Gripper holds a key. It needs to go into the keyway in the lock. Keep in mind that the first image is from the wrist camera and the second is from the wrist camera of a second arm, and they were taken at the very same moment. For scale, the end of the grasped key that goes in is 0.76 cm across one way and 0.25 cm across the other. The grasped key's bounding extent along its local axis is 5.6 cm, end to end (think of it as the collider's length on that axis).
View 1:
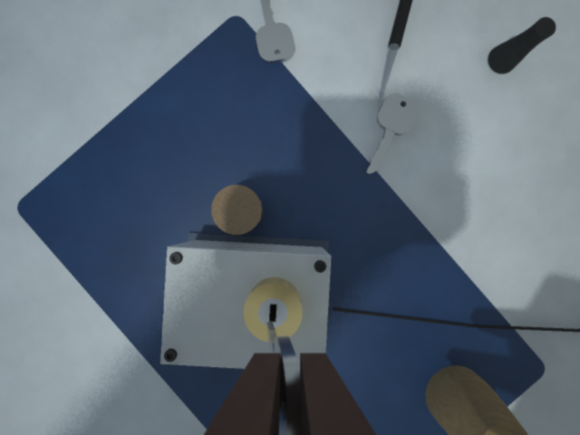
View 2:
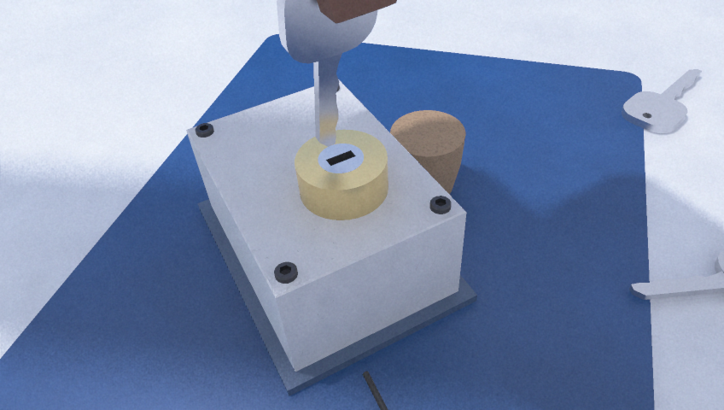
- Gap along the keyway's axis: 6.4 mm
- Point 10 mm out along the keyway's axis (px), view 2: [338, 131]
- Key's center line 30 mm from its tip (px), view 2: [329, 59]

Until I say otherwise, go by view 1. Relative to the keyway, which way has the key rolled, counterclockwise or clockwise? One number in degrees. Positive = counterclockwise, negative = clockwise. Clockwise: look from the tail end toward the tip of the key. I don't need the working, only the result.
3.2
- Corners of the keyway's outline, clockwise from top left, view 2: [325, 159], [350, 150], [356, 156], [330, 166]
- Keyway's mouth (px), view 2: [340, 158]
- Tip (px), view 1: [269, 324]
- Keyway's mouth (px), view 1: [272, 312]
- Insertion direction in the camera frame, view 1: [0.00, 0.00, 1.00]
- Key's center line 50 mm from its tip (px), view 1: [289, 405]

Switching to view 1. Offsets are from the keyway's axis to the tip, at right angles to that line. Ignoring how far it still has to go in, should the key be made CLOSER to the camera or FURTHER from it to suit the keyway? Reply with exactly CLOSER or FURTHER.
CLOSER

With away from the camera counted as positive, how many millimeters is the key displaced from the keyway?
2.7 mm
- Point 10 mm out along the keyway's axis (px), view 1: [271, 321]

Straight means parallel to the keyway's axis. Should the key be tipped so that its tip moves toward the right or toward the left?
Its tip should move toward the right.

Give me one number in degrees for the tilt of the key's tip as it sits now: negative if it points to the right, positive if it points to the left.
+10.1°
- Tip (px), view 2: [329, 142]

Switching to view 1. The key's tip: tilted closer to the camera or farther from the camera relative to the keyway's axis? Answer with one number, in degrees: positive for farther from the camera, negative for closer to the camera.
2.3

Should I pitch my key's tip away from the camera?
No.
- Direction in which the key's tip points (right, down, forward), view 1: [-0.18, 0.01, 0.98]
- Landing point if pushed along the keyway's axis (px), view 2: [331, 159]
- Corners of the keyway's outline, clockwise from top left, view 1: [269, 303], [276, 304], [275, 322], [268, 321]

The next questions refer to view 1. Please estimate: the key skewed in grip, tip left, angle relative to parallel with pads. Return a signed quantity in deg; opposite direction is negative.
10.3
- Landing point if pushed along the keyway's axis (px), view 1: [270, 318]

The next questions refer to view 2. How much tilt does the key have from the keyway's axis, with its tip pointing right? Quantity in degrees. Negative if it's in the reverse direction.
-4.8

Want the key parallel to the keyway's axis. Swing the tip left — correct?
No
